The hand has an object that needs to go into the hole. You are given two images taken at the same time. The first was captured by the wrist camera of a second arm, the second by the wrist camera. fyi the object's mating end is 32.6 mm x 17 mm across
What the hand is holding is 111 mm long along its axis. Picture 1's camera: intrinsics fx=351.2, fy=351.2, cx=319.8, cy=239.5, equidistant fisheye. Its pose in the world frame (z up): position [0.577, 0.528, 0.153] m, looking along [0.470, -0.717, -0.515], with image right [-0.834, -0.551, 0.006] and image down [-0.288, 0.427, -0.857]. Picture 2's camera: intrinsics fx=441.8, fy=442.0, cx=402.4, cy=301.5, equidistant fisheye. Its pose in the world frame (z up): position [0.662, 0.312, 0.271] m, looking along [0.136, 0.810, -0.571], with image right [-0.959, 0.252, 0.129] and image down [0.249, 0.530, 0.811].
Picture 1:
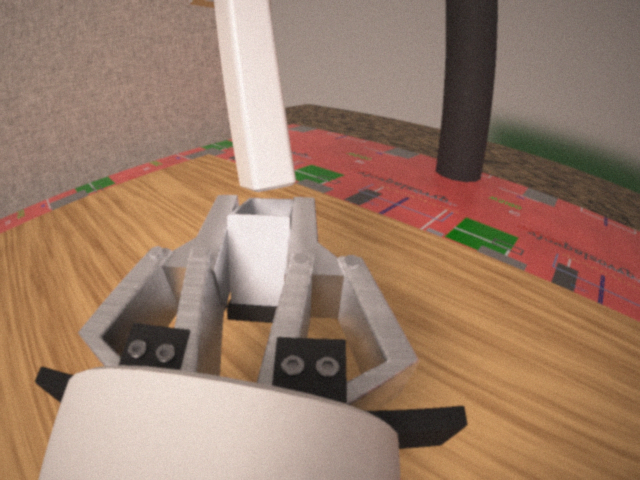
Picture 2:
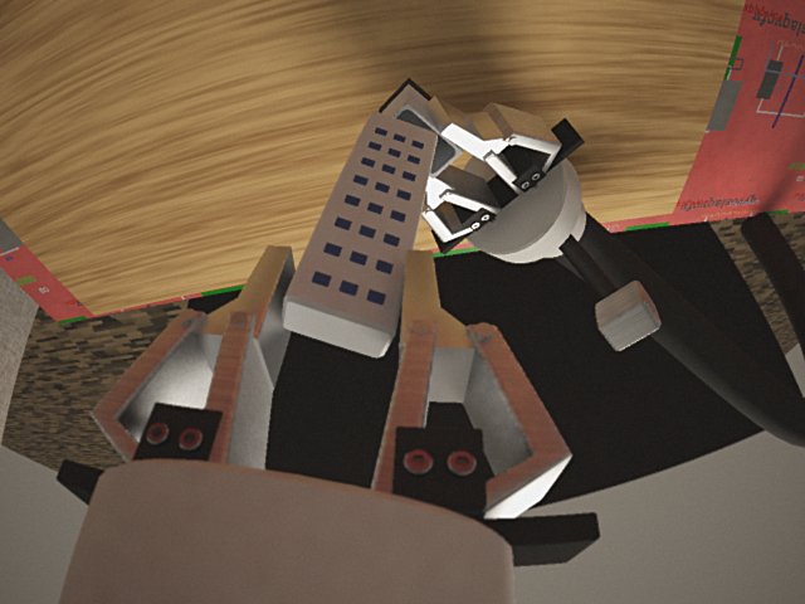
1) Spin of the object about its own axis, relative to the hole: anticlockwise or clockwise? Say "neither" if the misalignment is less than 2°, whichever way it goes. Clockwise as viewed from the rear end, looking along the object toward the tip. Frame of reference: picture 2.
Anticlockwise

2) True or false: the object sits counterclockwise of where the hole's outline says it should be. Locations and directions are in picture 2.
True.

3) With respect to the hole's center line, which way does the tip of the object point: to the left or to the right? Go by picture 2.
Right

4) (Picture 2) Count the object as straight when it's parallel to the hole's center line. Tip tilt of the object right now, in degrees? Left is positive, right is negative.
-6.5°

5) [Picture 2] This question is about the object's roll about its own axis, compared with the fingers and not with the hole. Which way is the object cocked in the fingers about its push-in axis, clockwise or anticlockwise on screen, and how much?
clockwise, 16.9°

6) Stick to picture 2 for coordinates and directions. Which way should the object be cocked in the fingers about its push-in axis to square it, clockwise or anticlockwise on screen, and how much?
anticlockwise, 16.9°

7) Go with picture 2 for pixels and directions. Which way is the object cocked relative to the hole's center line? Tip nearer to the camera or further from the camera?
Nearer

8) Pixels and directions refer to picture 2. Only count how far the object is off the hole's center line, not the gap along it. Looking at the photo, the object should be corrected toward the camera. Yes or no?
No

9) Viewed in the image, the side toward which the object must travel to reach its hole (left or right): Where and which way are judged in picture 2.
Right

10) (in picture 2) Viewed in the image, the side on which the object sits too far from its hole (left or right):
Left

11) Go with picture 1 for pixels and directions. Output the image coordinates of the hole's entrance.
[266, 206]

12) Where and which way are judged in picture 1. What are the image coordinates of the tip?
[266, 186]

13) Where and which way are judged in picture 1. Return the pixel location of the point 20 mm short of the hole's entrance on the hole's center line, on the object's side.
[267, 154]

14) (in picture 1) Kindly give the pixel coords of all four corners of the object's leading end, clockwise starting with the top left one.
[242, 187], [273, 181], [294, 185], [257, 192]

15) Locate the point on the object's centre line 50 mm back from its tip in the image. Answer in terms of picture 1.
[248, 69]

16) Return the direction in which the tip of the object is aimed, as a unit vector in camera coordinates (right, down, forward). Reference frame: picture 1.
[0.14, 0.95, 0.27]

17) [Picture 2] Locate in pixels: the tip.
[400, 135]

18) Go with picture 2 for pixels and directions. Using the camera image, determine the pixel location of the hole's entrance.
[420, 142]

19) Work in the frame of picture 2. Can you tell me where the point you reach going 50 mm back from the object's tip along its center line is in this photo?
[377, 200]

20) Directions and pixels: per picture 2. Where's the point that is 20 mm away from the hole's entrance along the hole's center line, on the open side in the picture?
[419, 159]

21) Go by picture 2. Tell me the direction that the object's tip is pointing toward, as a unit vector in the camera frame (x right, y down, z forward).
[0.16, -0.77, 0.62]

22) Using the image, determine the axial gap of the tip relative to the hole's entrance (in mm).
6 mm

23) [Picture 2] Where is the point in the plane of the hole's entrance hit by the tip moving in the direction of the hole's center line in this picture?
[400, 130]

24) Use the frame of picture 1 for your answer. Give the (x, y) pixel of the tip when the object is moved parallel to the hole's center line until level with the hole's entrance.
[266, 201]

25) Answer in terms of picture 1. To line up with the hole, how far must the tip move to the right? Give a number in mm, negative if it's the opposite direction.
0
